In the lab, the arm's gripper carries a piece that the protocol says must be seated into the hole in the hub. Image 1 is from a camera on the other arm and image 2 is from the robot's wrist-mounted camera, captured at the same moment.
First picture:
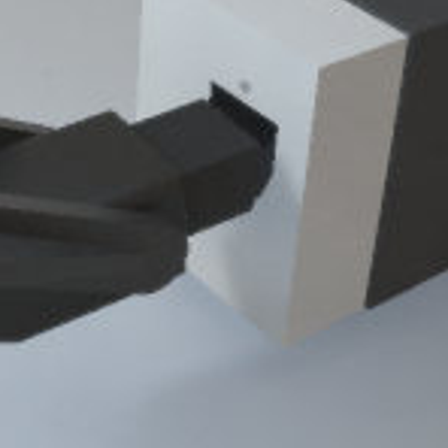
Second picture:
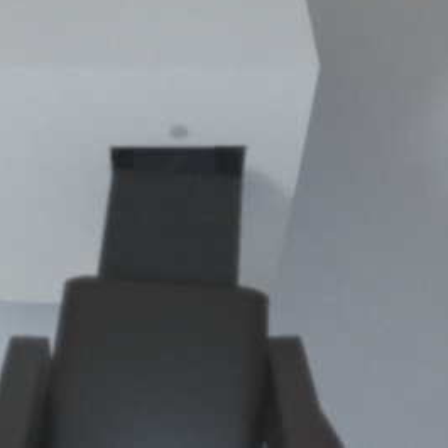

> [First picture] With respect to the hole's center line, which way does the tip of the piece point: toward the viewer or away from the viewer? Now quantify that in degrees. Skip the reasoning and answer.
7° toward
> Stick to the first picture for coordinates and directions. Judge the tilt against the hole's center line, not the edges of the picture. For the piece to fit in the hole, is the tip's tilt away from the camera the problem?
No
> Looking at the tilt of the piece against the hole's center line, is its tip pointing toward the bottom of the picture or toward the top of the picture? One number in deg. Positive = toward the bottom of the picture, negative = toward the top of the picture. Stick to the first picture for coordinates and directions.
-1
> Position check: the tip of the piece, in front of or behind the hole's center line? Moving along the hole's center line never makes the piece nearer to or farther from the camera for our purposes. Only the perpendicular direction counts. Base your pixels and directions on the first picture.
behind
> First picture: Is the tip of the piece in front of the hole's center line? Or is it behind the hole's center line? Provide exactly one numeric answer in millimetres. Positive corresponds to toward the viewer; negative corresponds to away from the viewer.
-1.5
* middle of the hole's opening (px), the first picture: (240, 142)
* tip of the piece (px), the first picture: (232, 157)
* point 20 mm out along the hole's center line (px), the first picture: (135, 182)
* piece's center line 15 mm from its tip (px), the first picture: (149, 190)
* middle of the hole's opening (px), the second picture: (177, 183)
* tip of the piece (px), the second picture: (177, 202)
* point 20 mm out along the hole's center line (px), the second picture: (179, 328)
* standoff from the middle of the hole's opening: 1.2 mm
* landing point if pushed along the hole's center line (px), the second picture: (176, 194)
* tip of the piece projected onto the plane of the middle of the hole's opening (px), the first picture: (239, 154)
